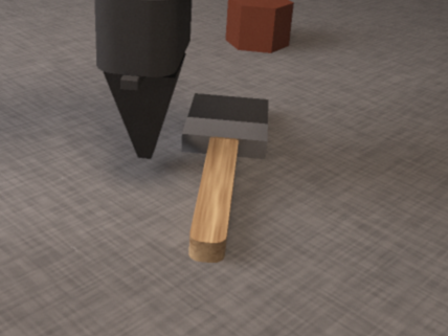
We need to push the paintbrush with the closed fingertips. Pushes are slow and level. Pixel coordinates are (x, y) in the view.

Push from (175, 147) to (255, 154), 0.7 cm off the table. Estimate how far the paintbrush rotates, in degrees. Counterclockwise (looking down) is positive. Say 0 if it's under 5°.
19
